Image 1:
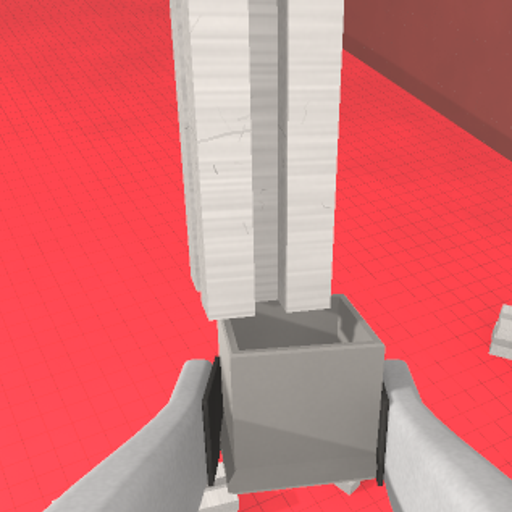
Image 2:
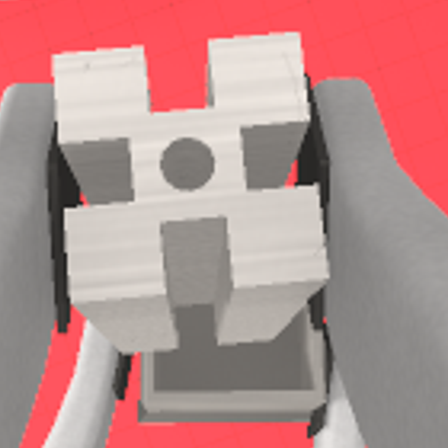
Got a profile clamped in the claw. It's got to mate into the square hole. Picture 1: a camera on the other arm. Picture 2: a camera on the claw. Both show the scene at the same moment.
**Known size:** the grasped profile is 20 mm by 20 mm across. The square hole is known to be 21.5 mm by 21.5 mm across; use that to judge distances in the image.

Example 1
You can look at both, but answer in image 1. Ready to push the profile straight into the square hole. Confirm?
Not yet. Tilt the profile's back end 2° away from the camera, pivoting on its tip. Turn it 5° clockwise, as seen from its back end. Move the profile 6 mm right and 4 mm towards the camera. Then slide it straight in.

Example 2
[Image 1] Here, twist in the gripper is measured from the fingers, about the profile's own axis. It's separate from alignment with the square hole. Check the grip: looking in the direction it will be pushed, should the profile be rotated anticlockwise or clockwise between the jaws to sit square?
It should be rotated clockwise between the jaws.

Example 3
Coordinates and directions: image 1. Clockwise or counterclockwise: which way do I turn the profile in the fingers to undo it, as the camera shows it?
clockwise
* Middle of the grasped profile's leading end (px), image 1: (256, 291)
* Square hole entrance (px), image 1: (294, 320)
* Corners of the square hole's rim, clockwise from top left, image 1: (225, 302), (339, 296), (373, 340), (238, 350)
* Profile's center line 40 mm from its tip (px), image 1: (251, 19)
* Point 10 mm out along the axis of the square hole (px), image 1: (294, 262)
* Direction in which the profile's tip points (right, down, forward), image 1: [-0.01, 0.85, 0.53]
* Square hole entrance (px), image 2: (232, 310)
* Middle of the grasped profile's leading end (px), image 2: (190, 271)
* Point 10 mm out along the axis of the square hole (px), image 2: (235, 300)
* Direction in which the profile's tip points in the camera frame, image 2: [0.01, 0.23, 0.97]
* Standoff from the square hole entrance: 4 mm
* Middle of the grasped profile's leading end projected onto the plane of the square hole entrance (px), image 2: (190, 276)
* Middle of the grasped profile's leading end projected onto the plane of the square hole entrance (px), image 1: (257, 312)

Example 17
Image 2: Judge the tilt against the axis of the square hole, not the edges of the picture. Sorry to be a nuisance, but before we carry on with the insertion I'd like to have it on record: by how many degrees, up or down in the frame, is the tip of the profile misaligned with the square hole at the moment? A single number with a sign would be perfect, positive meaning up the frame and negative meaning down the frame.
+2°

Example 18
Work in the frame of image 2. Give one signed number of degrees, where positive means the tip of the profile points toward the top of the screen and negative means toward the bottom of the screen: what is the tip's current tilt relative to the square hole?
2
